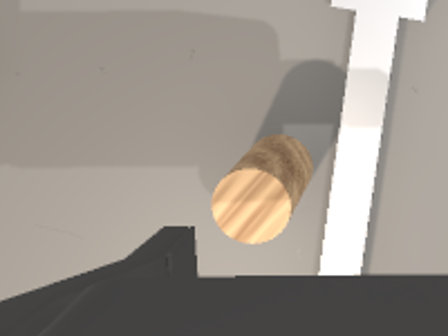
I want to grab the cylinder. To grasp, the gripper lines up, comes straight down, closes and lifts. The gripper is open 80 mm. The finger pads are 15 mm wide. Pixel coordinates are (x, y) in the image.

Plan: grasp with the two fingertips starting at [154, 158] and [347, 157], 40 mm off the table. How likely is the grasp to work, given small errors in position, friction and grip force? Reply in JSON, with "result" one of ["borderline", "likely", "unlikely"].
{"result": "borderline"}
